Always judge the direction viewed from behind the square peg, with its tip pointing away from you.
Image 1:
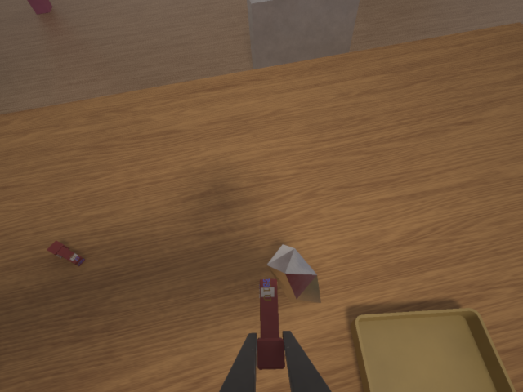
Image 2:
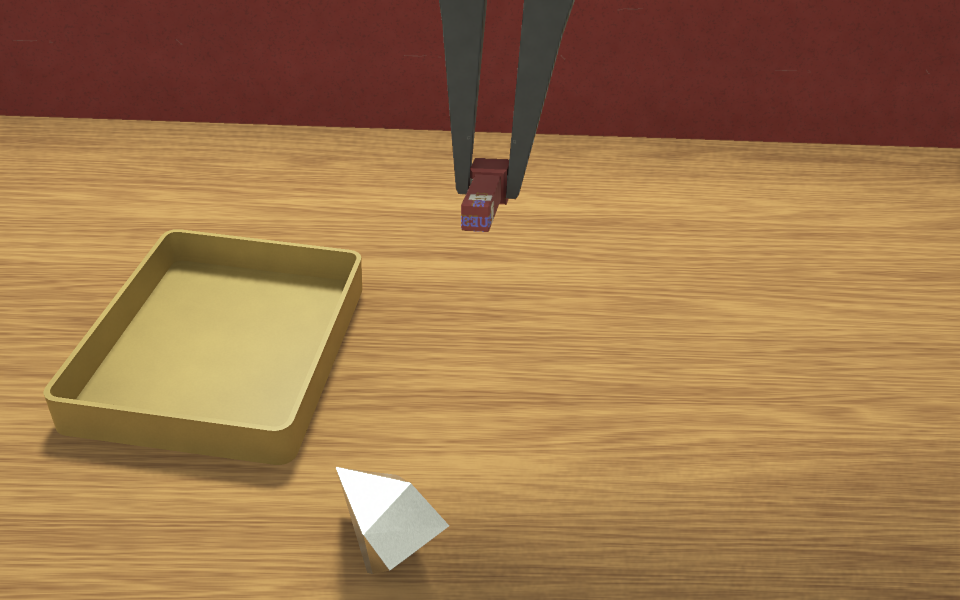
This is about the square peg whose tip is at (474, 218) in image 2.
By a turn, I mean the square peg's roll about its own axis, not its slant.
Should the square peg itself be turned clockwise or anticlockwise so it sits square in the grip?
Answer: anticlockwise

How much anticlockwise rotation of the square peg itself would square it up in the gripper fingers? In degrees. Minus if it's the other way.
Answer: 3
